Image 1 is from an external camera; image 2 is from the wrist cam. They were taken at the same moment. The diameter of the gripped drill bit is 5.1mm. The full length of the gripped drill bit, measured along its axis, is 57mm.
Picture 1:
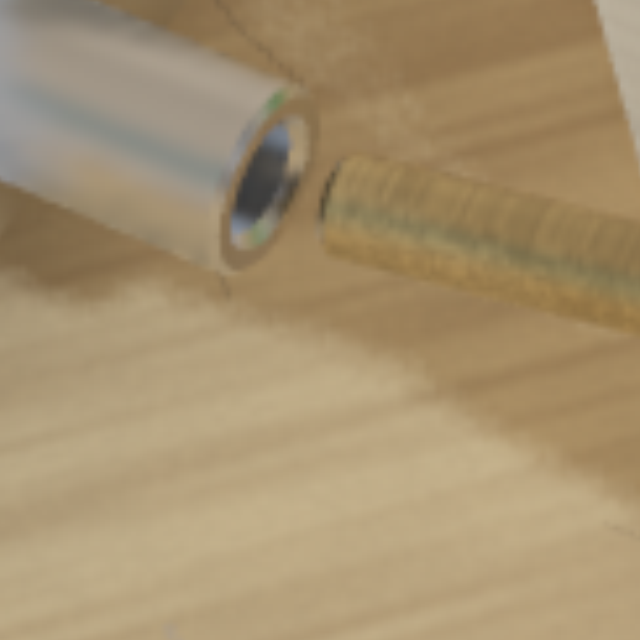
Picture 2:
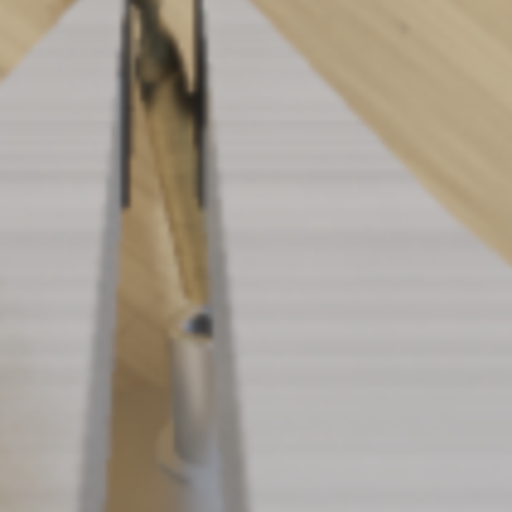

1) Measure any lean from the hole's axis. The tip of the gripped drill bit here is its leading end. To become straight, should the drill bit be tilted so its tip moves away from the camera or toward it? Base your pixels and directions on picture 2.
It should be tilted so its tip moves toward the camera.
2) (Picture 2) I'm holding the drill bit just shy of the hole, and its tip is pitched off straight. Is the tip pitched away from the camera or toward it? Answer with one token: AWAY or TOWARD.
AWAY
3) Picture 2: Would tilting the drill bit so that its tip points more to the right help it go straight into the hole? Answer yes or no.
no
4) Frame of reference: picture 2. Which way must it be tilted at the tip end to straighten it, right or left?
left
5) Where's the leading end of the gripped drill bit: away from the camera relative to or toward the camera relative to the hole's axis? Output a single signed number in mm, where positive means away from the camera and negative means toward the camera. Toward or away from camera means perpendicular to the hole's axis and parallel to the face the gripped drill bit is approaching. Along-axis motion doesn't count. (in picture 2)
-0.6
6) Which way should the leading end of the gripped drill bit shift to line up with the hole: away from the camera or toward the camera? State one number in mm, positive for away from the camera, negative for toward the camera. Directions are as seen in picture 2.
0.6
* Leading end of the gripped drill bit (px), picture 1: (336, 202)
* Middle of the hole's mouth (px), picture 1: (269, 183)
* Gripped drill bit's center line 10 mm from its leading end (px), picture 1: (542, 254)
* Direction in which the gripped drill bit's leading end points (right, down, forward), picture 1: [-0.94, -0.21, 0.28]
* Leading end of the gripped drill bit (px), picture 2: (208, 293)
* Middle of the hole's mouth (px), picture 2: (210, 320)
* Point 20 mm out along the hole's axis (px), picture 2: (201, 146)
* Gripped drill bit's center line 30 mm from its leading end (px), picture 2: (153, 32)
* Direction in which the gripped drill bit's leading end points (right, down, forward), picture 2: [0.19, 0.90, 0.40]
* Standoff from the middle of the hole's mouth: 3.5 mm
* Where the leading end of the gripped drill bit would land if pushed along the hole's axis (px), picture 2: (209, 323)
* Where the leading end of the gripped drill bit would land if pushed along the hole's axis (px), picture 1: (269, 174)
